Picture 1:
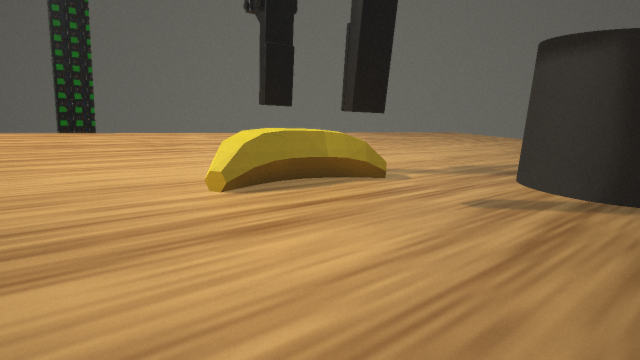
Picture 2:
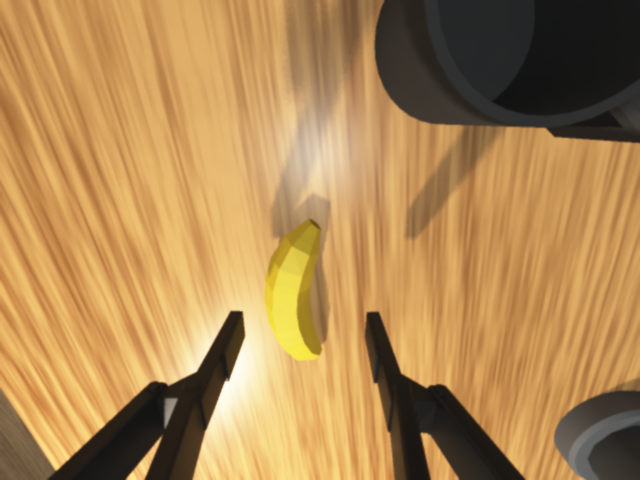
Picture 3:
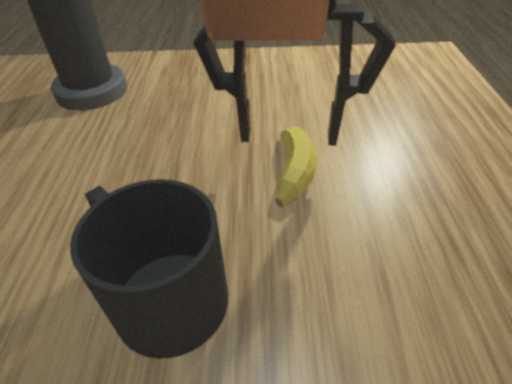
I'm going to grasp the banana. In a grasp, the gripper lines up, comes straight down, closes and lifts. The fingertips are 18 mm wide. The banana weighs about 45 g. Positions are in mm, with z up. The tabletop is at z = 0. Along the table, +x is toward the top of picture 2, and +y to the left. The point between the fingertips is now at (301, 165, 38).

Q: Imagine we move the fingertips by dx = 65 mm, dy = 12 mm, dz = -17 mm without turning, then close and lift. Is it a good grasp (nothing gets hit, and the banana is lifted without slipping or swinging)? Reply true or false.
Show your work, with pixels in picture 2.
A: Open fingertips: (219, 209) and (346, 209)
Their height above the table: 21 mm
Way in: clear.
Between the pads: nothing. They close 14 mm to the side of it.
Answer: false
